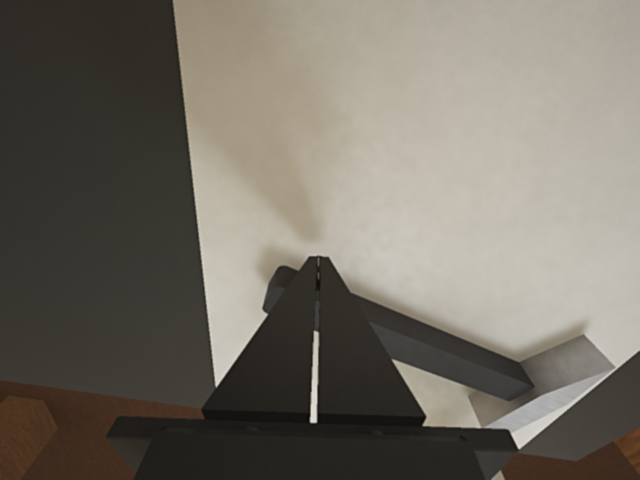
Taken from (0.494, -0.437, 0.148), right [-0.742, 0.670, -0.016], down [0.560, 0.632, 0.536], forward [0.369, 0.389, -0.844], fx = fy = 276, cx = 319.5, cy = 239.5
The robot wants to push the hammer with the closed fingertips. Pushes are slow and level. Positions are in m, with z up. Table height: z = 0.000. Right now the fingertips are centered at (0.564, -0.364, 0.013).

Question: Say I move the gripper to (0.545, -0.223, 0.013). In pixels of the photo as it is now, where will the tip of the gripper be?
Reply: (458, 356)

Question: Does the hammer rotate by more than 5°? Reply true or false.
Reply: true

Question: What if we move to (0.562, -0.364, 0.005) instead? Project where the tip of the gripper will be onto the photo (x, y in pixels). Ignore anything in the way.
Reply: (321, 251)

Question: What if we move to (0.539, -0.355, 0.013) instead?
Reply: (360, 248)

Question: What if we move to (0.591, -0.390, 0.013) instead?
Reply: (257, 260)

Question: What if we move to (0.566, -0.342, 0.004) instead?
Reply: (338, 274)
